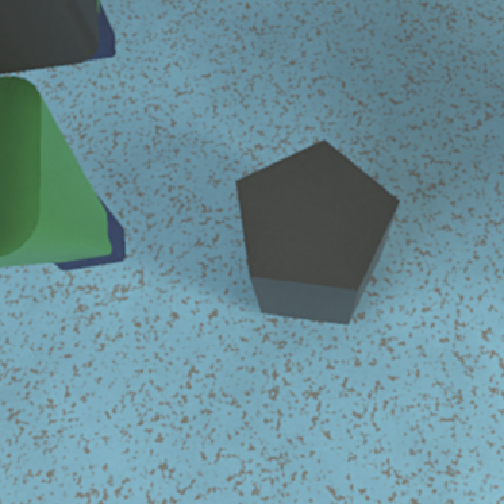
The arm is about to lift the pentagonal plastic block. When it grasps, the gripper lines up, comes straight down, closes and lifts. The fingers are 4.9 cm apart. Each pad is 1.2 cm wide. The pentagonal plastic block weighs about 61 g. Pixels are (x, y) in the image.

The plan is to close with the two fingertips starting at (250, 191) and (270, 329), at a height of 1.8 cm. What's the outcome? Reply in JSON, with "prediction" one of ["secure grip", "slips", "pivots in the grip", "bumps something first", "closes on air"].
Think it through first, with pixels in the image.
Way in: clear.
The fingers overlap it by 2.4 cm from their tips.
Width at the pads: 3.5 cm
Once gripped, the pads press on it about 20° from head-on.
Weight: about 61 g
Center of mass: (313, 241), 1.9 cm horizontally from the middle of where it's gripped
The pads can hold that.
Answer: {"prediction": "secure grip"}
